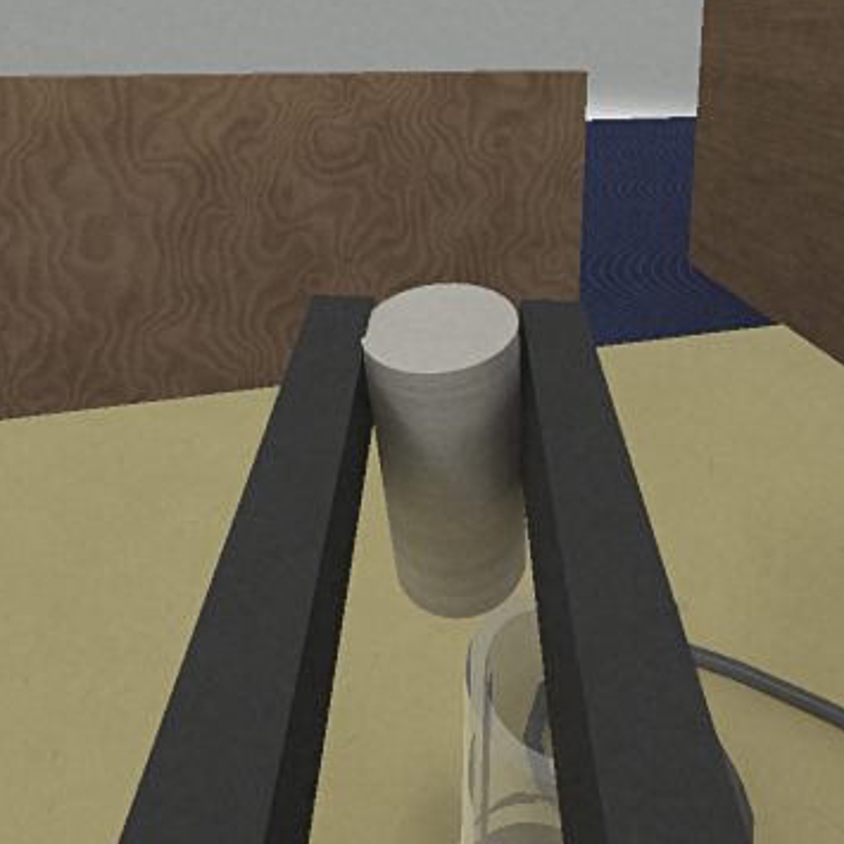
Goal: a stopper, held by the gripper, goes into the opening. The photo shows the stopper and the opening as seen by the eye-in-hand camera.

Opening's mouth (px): [555, 675]

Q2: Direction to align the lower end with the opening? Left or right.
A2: Right

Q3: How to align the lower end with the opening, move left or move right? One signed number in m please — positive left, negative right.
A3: -0.016
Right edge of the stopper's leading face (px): [526, 554]

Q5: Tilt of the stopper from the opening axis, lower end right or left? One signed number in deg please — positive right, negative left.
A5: 5.6
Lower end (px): [460, 552]
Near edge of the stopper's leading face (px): [453, 618]

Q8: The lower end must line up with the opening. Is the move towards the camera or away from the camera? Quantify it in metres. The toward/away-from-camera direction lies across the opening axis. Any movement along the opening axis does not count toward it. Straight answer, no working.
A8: 0.003 m away
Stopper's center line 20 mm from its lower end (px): [450, 437]
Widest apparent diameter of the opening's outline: 161 px
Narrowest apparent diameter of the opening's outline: 133 px

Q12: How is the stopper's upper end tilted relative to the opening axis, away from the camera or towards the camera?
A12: Towards
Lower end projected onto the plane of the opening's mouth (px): [458, 680]
